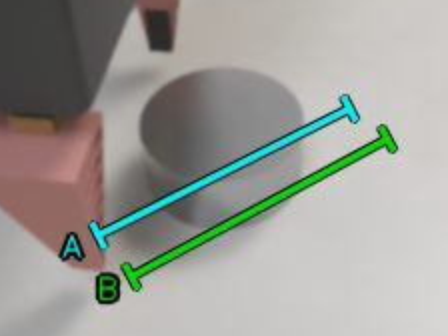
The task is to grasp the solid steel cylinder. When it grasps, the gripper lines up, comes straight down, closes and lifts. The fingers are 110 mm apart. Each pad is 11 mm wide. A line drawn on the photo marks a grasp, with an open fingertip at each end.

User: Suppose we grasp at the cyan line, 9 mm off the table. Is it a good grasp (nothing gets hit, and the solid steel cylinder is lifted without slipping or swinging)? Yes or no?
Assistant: Yes
